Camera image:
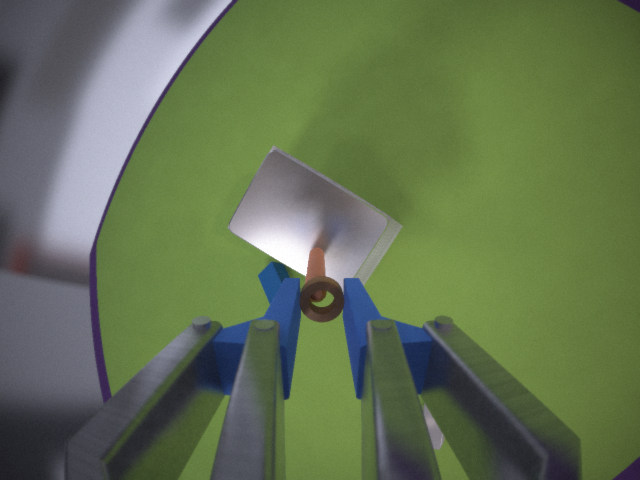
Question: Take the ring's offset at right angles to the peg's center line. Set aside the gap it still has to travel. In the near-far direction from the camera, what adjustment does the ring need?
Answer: Move it nearer the camera.

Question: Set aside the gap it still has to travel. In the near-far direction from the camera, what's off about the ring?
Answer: It's too far from the camera.

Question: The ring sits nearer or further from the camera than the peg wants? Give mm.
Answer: Further, 1 mm.

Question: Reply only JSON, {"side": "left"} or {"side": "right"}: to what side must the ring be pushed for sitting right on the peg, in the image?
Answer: {"side": "left"}

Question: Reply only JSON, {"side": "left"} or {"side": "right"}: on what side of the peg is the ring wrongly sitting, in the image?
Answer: {"side": "right"}

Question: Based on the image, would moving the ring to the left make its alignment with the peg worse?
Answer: No
